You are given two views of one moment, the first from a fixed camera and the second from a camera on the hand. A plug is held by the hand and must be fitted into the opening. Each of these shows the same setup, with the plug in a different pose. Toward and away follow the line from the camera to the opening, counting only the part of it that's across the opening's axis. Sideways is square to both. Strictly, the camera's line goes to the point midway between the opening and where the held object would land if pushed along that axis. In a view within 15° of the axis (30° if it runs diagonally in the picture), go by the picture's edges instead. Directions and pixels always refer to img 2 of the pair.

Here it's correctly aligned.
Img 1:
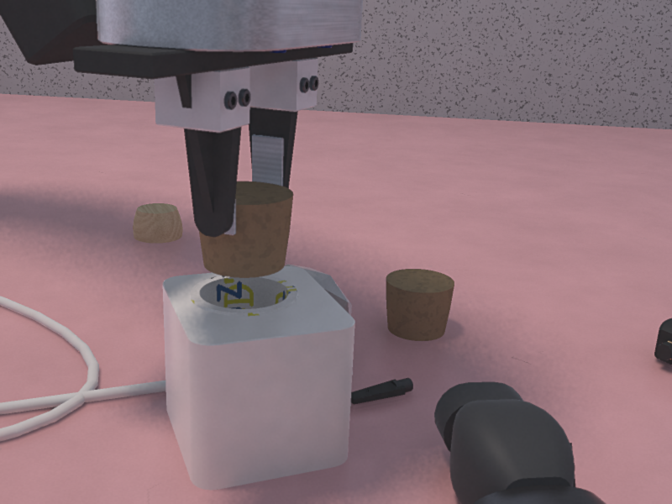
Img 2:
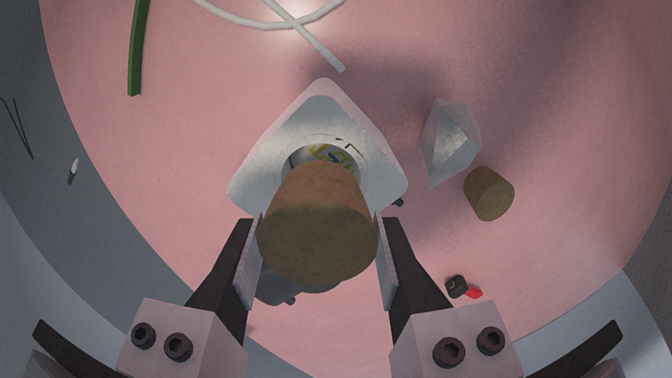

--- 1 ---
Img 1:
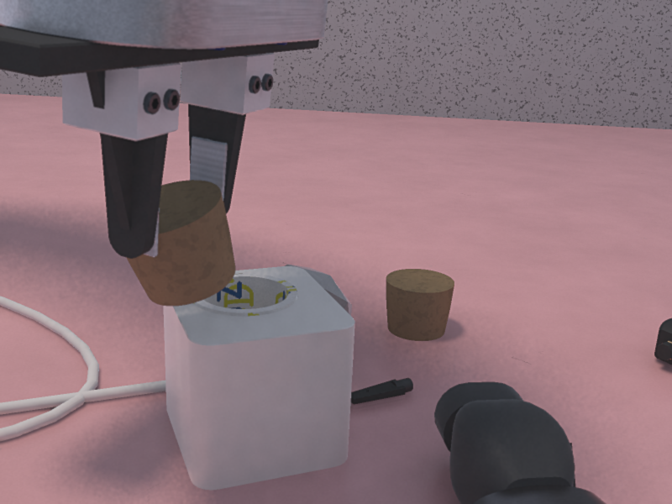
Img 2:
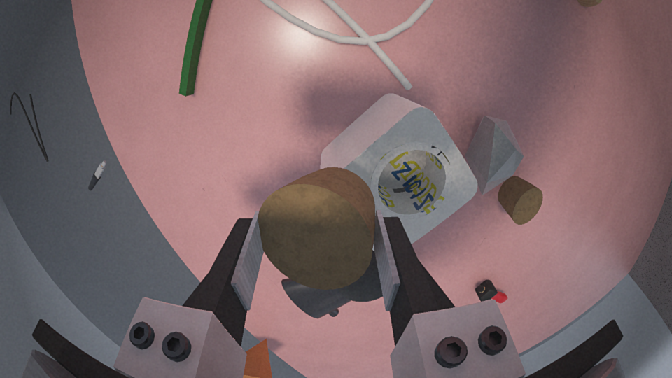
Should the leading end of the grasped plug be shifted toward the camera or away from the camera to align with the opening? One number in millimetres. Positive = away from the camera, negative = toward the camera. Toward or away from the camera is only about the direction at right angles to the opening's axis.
+12.6
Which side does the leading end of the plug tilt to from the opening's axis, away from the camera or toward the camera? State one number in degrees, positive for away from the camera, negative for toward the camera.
+14
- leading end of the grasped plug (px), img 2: (335, 205)
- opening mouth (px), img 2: (413, 184)
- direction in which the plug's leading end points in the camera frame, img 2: [0.26, -0.33, 0.91]
